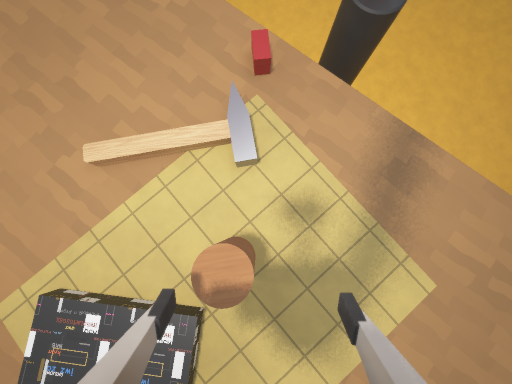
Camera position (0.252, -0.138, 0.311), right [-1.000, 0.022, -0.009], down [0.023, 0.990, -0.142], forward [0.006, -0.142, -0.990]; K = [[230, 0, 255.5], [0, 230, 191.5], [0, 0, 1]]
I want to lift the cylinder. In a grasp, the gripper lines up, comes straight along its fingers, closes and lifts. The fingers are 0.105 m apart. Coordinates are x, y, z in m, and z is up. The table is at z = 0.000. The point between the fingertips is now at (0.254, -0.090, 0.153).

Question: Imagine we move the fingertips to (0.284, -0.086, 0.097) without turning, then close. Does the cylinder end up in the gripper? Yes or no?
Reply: Yes

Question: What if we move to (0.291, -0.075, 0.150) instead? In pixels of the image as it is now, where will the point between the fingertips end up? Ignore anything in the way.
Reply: (201, 323)

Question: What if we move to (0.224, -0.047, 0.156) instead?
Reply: (307, 373)
